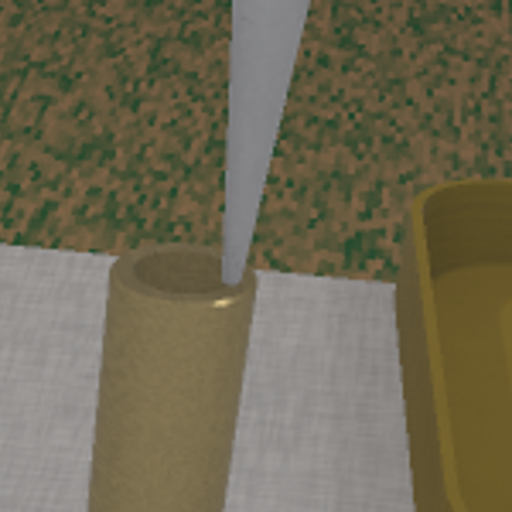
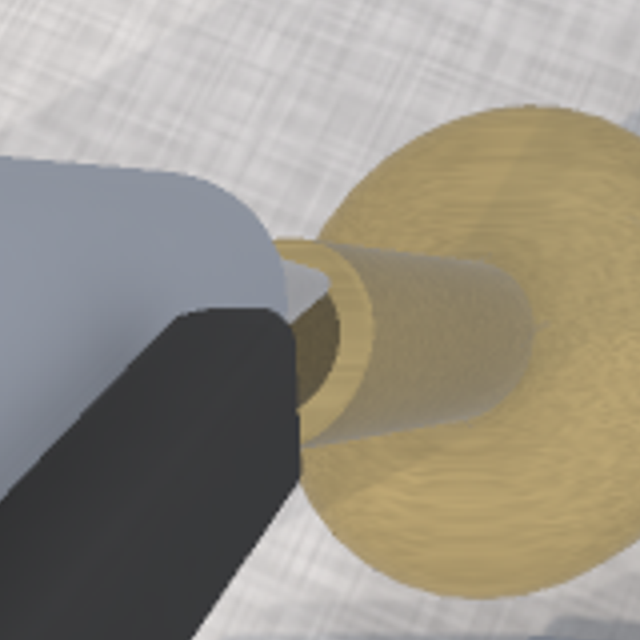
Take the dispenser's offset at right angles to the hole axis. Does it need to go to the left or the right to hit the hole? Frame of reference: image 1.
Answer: left

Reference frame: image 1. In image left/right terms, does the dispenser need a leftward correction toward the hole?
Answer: Yes

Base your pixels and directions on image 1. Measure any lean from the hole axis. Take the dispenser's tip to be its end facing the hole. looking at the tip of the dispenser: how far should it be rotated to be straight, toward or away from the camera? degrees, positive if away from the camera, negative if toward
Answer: -12°

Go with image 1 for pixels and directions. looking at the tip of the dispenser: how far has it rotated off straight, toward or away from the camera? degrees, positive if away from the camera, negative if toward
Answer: +12°

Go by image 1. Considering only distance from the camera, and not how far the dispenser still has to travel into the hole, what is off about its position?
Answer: It is too close to the camera

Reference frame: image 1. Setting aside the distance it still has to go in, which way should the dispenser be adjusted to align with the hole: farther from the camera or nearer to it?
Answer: Farther
